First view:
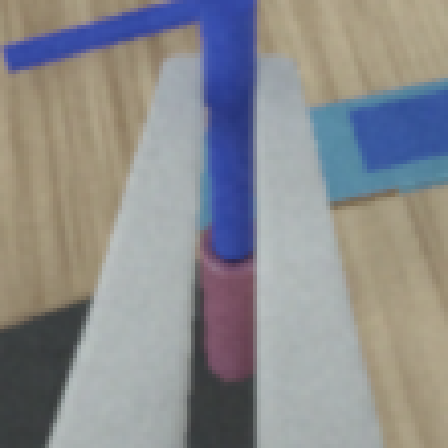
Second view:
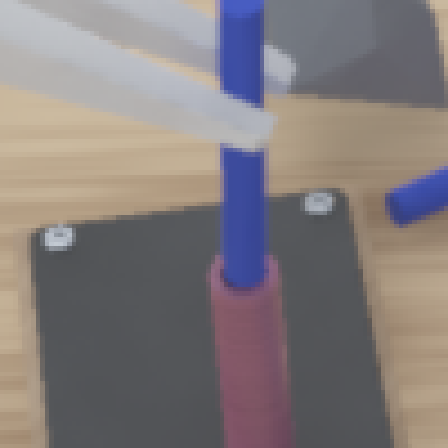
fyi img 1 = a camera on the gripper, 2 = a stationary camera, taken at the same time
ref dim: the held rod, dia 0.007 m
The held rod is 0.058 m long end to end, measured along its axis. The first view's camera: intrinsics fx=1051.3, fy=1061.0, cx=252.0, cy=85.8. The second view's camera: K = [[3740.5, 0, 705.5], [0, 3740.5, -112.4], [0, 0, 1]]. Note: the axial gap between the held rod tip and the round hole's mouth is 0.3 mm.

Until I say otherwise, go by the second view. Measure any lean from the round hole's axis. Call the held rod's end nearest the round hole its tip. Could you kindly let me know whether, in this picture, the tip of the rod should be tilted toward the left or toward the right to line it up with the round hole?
The tip should be tilted toward the right.
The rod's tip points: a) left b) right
a
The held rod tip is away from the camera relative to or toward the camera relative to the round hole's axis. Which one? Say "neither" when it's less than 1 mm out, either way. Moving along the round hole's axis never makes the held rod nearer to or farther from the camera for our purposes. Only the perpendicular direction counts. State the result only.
neither
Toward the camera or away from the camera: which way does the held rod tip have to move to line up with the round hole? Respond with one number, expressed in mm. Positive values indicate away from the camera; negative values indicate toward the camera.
+0.1
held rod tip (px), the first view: [233, 240]
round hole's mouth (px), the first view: [233, 243]
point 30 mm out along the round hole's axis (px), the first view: [233, 144]
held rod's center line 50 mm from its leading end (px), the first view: [228, 38]
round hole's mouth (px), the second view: [243, 272]
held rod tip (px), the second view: [245, 271]
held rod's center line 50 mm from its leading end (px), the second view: [240, 40]
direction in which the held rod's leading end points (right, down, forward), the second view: [-0.07, 0.76, 0.64]
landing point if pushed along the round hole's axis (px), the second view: [245, 272]
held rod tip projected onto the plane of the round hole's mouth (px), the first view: [233, 241]
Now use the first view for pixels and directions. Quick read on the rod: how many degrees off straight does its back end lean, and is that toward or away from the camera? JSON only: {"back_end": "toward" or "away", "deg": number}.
{"back_end": "away", "deg": 3}
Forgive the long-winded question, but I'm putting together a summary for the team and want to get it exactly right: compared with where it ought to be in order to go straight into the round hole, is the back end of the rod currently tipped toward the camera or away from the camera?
Away
